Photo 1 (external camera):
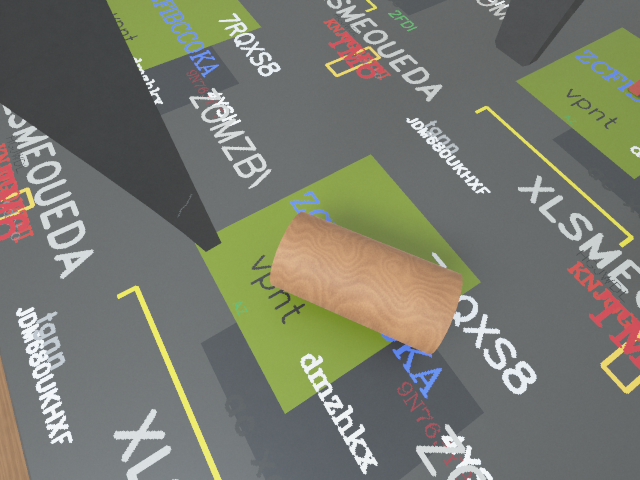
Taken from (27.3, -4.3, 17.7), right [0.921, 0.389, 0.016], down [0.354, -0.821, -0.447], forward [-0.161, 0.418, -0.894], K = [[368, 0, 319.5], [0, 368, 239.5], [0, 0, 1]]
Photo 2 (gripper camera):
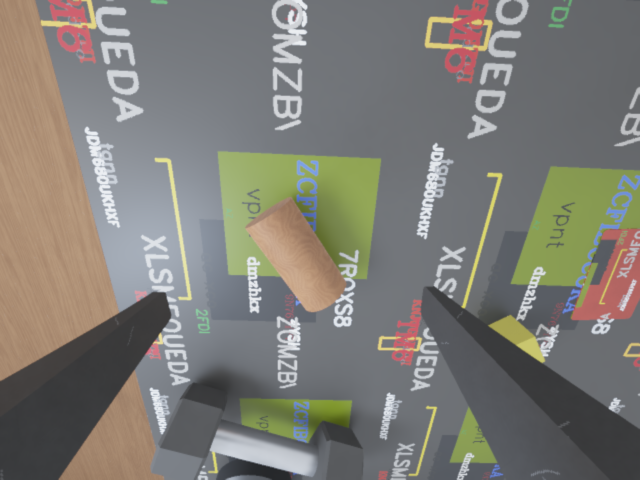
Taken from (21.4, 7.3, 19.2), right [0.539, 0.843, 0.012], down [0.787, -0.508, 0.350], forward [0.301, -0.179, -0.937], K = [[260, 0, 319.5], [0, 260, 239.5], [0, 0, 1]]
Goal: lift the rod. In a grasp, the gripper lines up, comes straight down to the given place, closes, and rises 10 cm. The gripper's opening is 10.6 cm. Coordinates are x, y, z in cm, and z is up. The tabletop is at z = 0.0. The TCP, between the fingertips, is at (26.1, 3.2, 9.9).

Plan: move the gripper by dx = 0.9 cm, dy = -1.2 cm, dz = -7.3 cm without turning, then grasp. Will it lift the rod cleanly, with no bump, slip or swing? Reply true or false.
false
